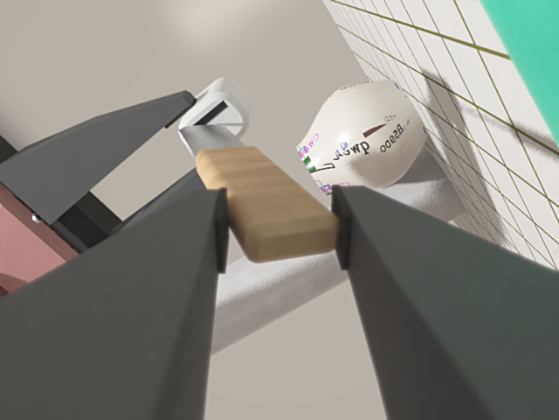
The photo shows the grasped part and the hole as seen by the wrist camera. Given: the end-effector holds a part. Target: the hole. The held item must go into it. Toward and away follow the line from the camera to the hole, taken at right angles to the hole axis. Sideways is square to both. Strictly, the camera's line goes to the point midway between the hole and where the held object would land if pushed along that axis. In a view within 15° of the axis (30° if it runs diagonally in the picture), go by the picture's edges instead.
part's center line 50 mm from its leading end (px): (225, 157)
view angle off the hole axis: 15°

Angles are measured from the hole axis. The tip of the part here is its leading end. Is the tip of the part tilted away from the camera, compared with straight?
Yes

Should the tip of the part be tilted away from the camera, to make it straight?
No

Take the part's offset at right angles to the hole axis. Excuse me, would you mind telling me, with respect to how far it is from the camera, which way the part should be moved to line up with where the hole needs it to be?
Nearer the camera

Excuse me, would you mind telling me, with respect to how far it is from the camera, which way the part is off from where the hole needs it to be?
Too far from the camera

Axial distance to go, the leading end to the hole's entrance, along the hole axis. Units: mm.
Can't tell exactly when looking along the axis: about 1 to 22 mm. A side view would settle it.

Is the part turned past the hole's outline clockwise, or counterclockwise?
clockwise

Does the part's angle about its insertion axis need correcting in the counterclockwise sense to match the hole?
Yes.

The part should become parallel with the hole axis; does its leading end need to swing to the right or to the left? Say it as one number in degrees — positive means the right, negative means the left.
12
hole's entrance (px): (207, 119)
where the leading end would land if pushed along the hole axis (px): (200, 123)
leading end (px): (199, 126)
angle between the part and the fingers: 15°
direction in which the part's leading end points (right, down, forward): [-0.30, -0.34, 0.89]
